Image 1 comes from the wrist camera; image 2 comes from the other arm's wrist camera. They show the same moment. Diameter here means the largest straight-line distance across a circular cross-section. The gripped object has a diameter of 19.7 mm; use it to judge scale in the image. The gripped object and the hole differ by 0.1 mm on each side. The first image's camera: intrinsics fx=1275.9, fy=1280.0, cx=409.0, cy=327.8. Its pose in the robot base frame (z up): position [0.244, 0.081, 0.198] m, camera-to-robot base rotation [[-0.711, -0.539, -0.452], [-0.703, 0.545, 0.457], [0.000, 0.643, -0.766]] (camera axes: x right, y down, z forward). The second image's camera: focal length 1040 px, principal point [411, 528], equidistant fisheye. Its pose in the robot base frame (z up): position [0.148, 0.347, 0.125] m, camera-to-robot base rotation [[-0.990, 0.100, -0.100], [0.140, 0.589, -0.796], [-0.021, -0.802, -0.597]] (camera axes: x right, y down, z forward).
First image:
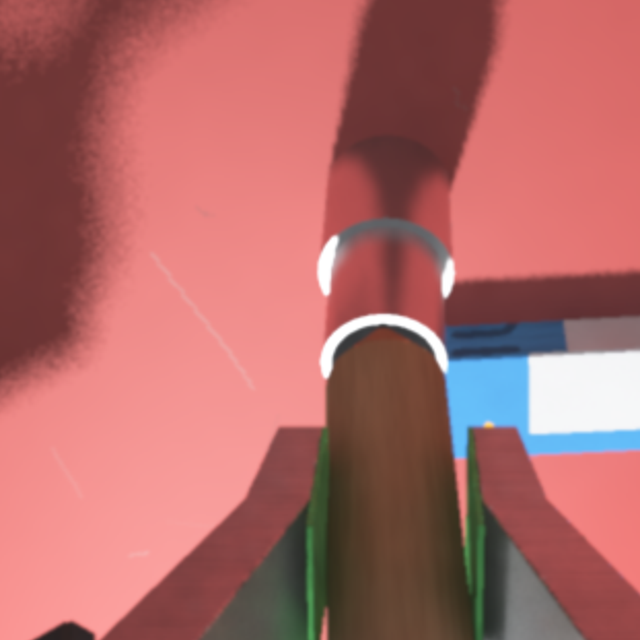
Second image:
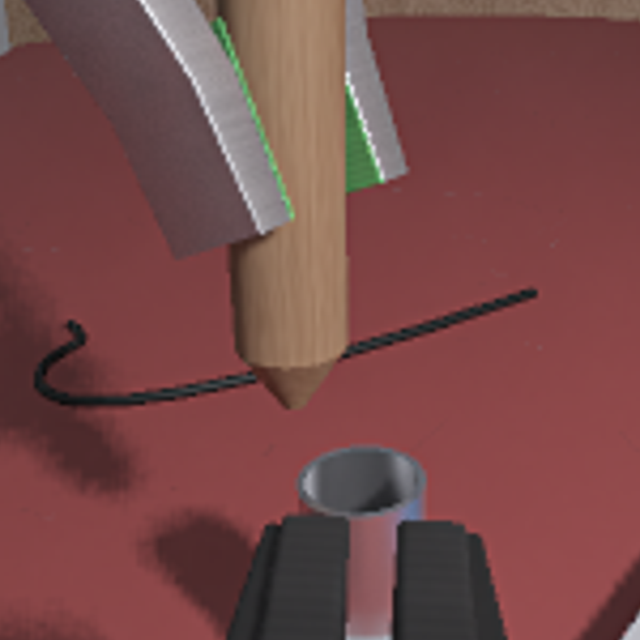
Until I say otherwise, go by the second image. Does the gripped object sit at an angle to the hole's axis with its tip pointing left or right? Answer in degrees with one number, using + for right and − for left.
-2
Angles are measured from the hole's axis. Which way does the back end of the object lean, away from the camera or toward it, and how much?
Away from the camera, 2 degrees.
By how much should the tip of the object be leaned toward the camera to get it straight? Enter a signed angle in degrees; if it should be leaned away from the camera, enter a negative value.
-2°
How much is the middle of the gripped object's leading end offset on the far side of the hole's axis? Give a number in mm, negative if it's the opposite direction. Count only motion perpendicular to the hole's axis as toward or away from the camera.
10.6
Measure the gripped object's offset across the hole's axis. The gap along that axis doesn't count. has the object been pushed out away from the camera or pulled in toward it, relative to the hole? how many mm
pushed out away from the camera, 10.6 mm
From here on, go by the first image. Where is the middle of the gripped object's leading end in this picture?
[383, 338]
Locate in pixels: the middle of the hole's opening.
[384, 364]
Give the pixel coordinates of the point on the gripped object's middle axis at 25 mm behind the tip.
[389, 443]
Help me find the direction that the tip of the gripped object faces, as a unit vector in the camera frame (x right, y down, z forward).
[-0.05, -0.64, 0.76]
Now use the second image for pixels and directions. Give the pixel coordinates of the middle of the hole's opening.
[361, 480]
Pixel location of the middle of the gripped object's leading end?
[293, 403]
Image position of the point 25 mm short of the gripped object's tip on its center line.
[288, 272]
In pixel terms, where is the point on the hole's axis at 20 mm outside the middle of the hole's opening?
[355, 380]
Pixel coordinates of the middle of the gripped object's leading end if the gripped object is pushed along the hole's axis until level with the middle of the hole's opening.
[298, 453]
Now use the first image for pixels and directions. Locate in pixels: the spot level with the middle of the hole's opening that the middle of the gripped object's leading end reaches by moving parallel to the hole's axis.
[384, 299]
